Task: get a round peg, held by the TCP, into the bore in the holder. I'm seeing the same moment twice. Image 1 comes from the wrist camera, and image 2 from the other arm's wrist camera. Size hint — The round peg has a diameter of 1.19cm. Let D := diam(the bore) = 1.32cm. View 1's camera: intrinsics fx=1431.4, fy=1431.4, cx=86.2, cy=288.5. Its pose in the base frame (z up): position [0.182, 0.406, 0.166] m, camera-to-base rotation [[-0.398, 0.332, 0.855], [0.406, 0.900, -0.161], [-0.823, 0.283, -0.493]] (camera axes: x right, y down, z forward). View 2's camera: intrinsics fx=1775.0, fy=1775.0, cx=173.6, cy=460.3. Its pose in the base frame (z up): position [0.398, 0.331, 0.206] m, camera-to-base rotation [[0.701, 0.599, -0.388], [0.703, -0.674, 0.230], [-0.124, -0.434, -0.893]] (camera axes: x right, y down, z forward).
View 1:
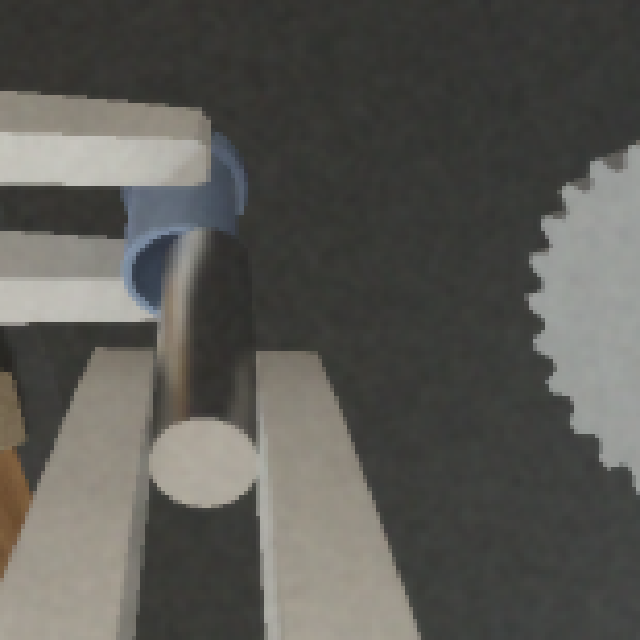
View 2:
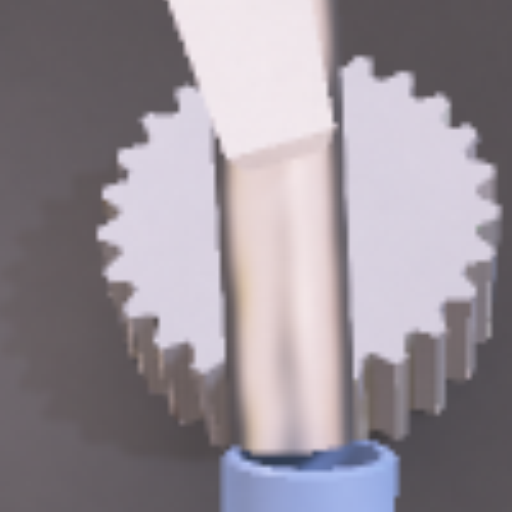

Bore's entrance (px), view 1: [179, 274]
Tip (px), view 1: [206, 267]
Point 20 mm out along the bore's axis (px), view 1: [175, 361]
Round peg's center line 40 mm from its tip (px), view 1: [203, 443]
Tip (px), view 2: [293, 438]
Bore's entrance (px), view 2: [309, 453]
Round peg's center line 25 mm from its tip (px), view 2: [279, 171]
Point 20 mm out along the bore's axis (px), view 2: [312, 236]
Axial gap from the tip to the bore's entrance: 0 mm
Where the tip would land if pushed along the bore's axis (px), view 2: [293, 444]
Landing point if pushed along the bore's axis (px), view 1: [206, 265]

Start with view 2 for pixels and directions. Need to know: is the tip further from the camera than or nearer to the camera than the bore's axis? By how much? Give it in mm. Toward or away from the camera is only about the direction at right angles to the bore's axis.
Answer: Further, 4 mm

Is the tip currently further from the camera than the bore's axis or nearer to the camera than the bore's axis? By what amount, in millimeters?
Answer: Further, 4 mm

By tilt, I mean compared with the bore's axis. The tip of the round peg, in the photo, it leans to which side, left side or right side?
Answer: right
